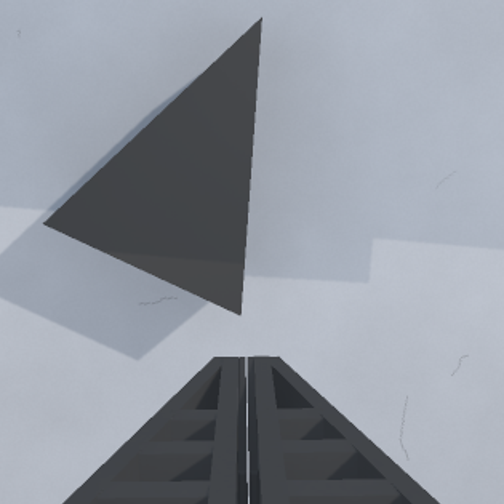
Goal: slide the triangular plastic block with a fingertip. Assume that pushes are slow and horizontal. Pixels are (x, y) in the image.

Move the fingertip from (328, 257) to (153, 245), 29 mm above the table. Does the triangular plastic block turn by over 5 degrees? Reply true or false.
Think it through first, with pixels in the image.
In the image, it goes mostly left.
The center of mass is at (187, 178). Projected to the push's height, it's at (183, 184).
The push's line passes below the center of mass.
Pushing left, below the center of mass, turns it clockwise.
Answer: true
